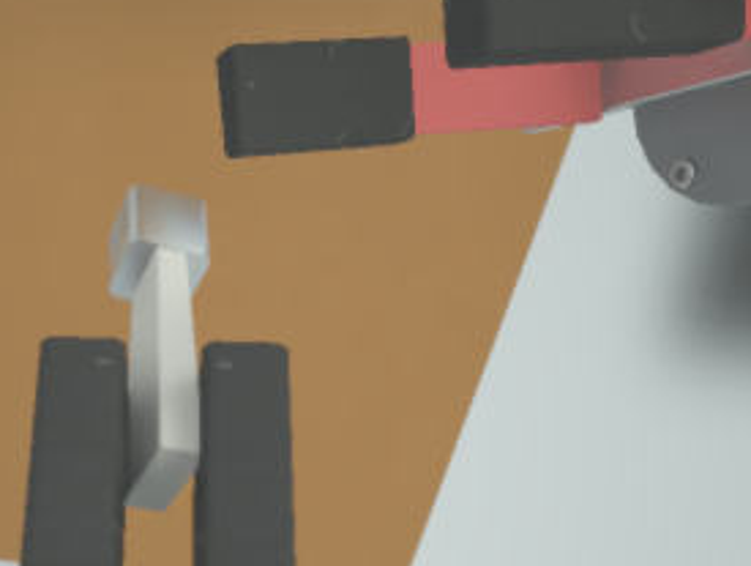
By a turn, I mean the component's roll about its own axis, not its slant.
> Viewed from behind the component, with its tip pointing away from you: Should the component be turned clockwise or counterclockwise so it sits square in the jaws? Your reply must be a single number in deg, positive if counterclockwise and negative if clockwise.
18.8
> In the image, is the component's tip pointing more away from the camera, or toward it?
away
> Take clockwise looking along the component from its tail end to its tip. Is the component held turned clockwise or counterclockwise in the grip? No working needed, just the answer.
clockwise
